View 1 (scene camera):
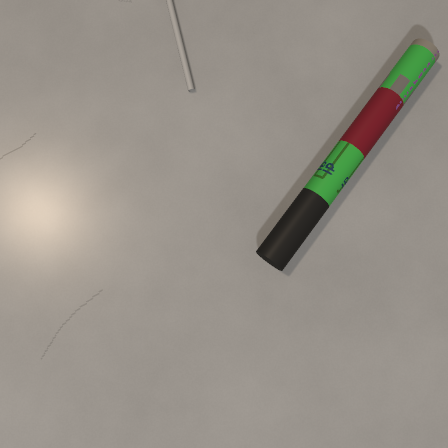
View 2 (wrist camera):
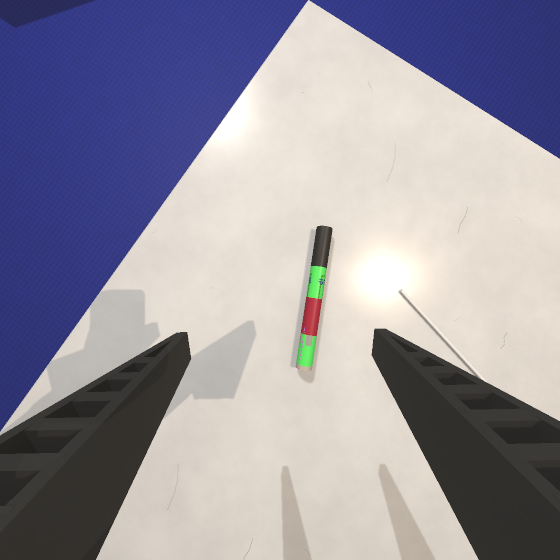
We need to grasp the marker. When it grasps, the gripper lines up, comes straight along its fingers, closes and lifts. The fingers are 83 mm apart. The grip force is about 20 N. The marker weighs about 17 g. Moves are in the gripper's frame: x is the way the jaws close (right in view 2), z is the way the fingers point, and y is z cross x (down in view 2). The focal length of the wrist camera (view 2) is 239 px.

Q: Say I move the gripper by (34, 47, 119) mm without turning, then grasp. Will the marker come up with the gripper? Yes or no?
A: Yes
